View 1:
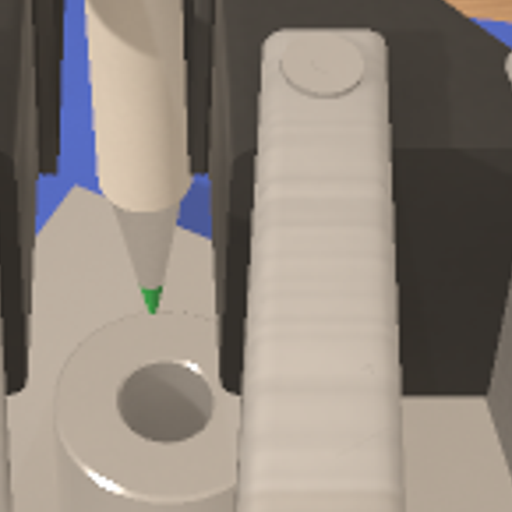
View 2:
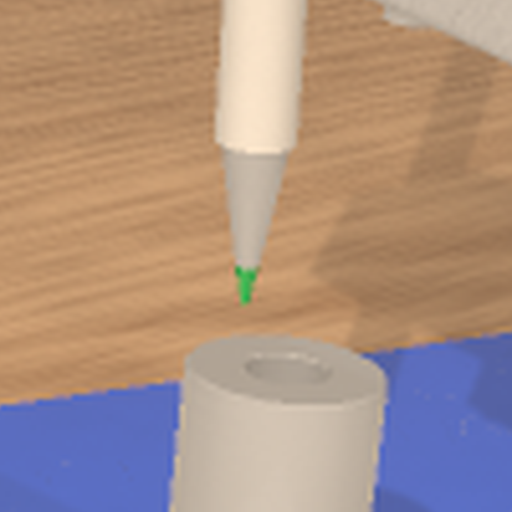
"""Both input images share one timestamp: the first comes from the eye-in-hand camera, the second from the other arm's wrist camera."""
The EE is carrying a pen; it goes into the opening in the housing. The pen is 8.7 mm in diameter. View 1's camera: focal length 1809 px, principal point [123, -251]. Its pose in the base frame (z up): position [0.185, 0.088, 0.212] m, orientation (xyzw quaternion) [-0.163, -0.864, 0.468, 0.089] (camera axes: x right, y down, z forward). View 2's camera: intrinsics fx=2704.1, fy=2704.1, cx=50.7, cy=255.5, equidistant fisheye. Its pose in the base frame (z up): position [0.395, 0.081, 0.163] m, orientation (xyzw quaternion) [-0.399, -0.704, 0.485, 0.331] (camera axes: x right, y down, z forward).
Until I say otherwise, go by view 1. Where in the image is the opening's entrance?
[166, 399]

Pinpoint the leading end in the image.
[152, 310]

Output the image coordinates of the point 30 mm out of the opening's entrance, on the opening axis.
[170, 180]

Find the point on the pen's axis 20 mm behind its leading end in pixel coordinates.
[144, 164]

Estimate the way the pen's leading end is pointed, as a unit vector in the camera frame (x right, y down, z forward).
[0.05, 0.84, 0.54]

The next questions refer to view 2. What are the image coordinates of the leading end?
[244, 304]

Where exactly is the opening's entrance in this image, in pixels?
[286, 368]

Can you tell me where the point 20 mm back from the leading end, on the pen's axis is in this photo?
[256, 126]

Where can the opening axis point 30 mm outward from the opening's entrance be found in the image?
[316, 98]

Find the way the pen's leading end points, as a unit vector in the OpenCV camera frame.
[-0.04, 0.94, 0.34]

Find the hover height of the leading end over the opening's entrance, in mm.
5.6 mm

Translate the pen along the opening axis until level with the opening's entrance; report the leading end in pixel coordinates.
[239, 353]

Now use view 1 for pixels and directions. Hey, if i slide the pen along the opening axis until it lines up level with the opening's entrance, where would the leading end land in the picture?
[152, 348]

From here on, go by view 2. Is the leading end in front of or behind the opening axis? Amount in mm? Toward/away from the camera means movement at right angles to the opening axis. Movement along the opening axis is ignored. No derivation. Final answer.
Behind, 3.1 mm

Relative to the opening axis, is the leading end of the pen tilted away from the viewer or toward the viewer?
Away

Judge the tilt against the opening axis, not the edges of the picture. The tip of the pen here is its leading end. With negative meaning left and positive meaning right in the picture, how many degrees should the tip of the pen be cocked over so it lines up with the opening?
-2°

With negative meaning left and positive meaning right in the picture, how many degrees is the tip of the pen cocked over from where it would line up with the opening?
2°
